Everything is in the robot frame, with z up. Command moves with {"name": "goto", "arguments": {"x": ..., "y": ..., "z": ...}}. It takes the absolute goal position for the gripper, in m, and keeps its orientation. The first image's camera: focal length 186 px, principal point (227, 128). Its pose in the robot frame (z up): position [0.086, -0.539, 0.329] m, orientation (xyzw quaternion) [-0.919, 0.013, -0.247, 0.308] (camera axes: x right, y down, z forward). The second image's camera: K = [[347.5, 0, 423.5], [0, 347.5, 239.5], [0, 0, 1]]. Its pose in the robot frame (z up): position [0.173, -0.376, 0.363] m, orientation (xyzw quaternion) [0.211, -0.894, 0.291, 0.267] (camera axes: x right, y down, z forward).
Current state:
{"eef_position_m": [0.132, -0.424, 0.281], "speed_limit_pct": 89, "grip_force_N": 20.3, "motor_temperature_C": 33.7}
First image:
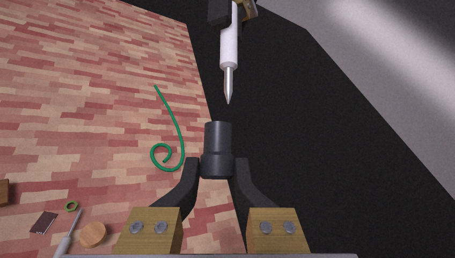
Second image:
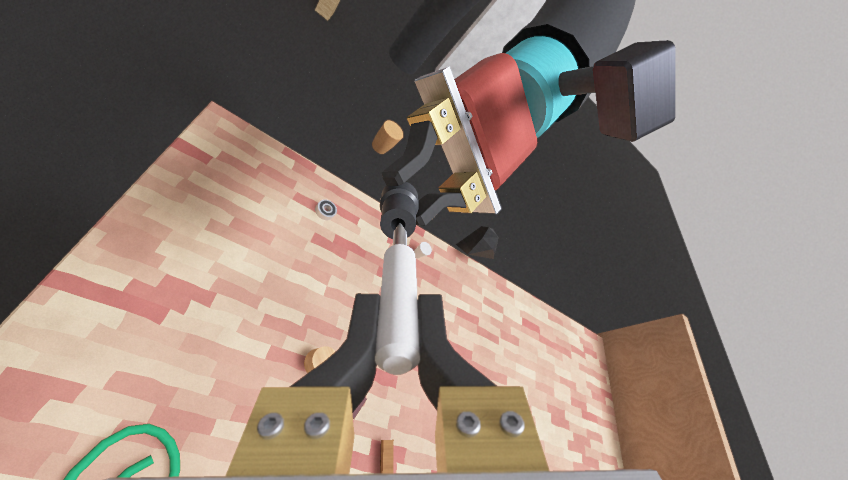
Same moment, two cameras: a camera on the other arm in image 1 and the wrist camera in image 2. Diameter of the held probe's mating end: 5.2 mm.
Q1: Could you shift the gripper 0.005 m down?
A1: {"name": "goto", "arguments": {"x": 0.132, "y": -0.424, "z": 0.276}}
